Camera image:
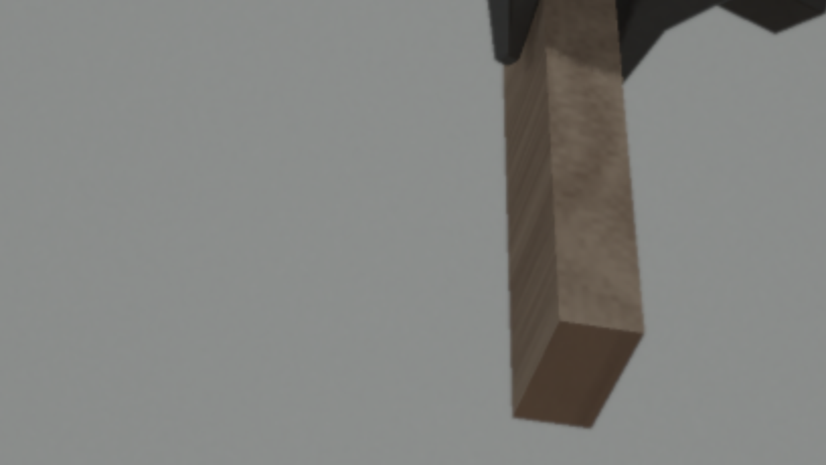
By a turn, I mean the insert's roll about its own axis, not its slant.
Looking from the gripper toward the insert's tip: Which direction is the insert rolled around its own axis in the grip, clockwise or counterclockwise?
Clockwise
